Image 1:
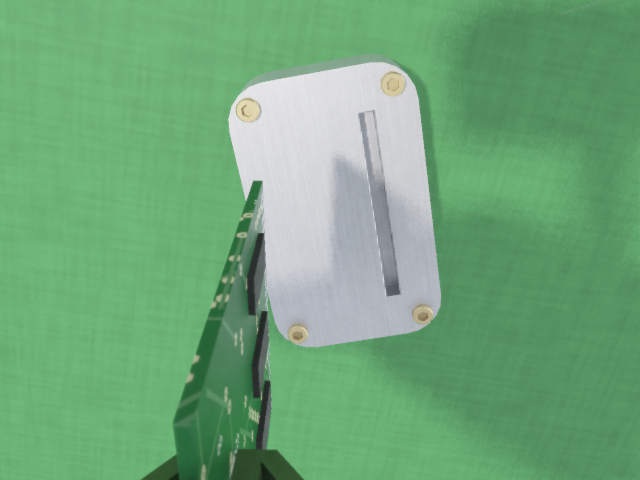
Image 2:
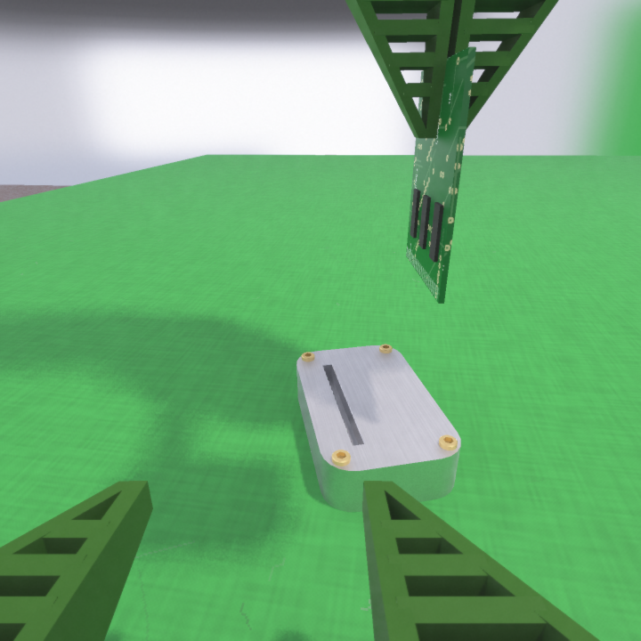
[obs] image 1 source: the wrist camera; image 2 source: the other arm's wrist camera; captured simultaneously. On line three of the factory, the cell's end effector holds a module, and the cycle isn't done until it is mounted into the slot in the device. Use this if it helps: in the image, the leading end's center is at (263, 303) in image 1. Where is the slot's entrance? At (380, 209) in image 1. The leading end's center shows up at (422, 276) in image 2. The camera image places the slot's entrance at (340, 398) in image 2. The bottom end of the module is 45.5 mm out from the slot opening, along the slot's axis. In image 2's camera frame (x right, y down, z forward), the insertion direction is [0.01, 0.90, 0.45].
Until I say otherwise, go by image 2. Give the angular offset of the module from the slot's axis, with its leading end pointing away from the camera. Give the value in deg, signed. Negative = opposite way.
-2
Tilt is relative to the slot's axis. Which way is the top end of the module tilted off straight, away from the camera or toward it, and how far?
Away from the camera, 2 degrees
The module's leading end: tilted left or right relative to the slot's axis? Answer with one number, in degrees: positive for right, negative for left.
0
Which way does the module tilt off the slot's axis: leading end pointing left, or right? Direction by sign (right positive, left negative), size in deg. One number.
0
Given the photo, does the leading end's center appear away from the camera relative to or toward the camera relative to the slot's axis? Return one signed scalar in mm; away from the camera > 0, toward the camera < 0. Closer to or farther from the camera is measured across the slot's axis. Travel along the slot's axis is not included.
5.0
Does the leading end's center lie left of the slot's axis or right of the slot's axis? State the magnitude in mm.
right, 24.9 mm
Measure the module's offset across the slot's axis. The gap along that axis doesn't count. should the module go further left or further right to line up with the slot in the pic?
further left
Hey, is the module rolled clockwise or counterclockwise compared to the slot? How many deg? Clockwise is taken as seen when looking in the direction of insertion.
clockwise, 10°
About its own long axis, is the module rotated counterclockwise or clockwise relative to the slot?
clockwise
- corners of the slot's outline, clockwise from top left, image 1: (358, 113), (374, 111), (400, 295), (386, 297)
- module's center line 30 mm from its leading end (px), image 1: (242, 414)
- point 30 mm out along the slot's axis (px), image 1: (394, 261)
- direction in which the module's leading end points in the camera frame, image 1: [0.01, -0.42, 0.91]
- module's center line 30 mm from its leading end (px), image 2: (432, 176)
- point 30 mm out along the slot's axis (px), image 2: (341, 323)
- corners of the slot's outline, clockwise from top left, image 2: (322, 364), (331, 364), (364, 443), (352, 445)
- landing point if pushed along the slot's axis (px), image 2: (410, 396)
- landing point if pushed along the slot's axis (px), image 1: (278, 214)
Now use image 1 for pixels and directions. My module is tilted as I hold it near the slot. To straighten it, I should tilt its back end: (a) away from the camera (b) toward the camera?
b
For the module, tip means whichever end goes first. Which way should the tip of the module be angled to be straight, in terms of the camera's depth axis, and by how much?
Away from the camera, 2°
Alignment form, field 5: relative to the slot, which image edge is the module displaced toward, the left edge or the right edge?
Left edge
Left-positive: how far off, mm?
25.4 mm
